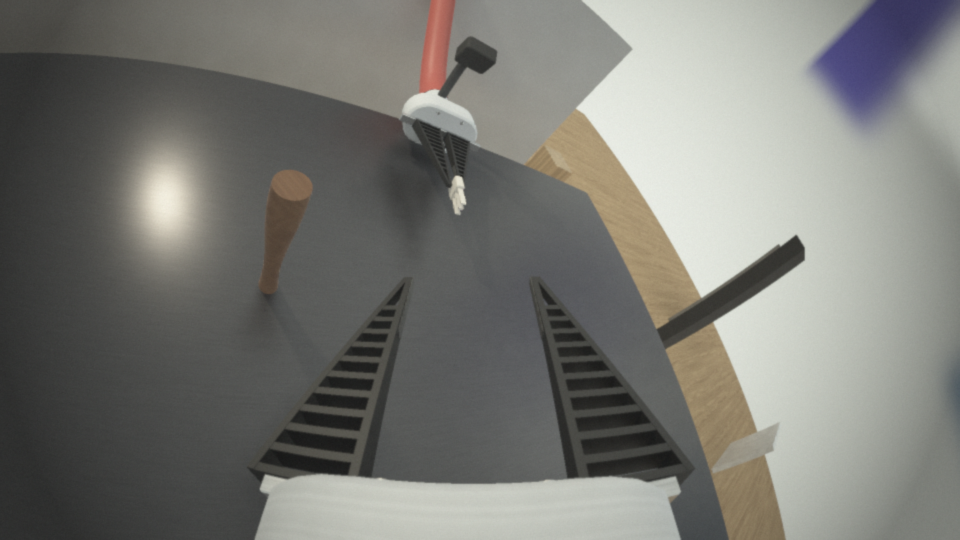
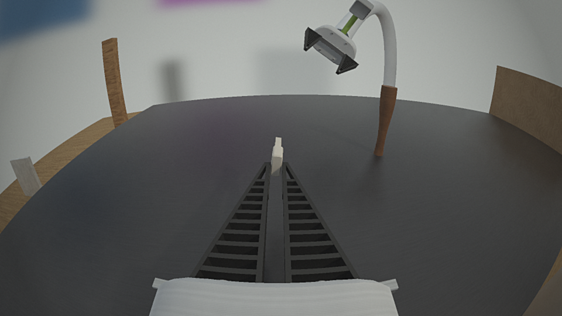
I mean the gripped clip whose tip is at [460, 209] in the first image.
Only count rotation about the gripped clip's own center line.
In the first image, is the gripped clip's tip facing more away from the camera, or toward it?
toward

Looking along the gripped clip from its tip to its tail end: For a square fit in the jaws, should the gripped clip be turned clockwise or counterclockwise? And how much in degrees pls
7.9° clockwise
